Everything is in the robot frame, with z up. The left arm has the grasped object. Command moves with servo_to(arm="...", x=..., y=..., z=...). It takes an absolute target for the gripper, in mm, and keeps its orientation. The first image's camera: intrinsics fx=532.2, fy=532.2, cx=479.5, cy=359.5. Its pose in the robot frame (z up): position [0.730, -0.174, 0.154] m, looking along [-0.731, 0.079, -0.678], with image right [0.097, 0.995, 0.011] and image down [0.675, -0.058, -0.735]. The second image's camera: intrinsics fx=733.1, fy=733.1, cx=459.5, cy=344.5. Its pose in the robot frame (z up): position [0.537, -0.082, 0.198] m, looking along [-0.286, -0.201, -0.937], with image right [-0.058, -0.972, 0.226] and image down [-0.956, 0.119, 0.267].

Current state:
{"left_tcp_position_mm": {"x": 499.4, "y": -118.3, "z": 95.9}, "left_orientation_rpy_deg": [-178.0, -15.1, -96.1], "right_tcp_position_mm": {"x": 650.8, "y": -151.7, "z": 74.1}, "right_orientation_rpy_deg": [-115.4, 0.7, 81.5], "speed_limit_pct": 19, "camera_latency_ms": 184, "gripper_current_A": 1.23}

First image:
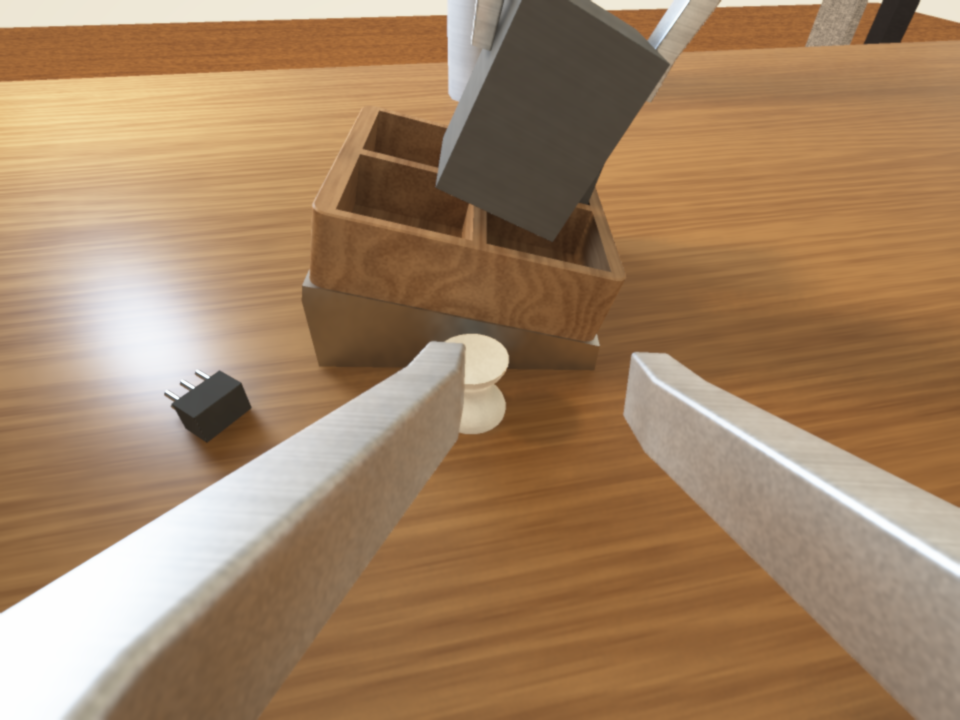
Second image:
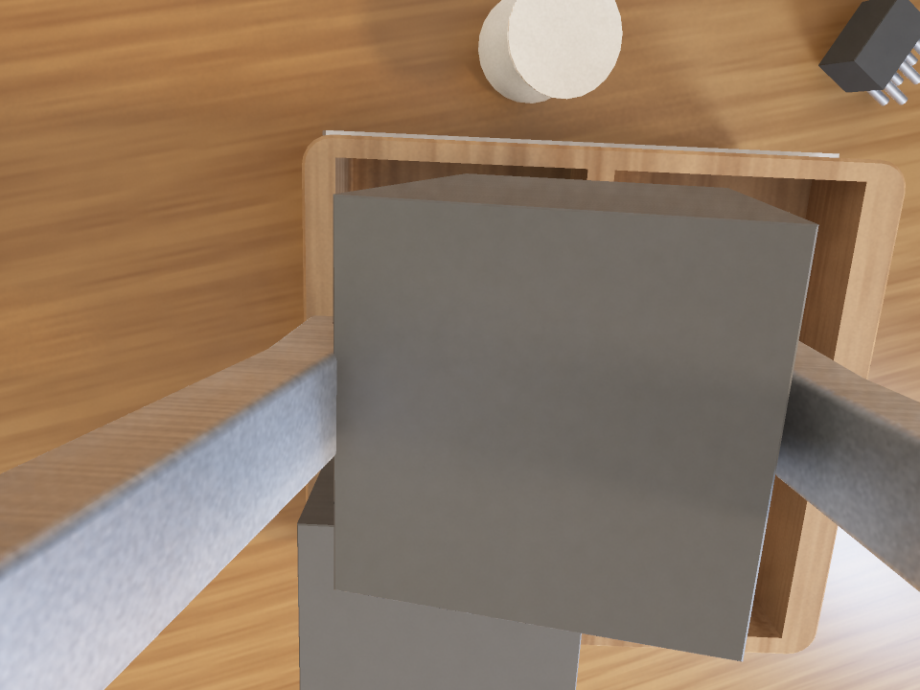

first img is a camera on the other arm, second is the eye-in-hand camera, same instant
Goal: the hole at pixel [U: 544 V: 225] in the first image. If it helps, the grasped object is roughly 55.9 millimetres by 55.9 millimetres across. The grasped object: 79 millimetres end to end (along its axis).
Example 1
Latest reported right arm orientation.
[-115.4, 0.7, 81.5]

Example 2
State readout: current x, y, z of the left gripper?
{"x": 499.4, "y": -118.3, "z": 95.9}

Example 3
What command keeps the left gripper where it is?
servo_to(arm="left", x=499.4, y=-118.3, z=95.9)
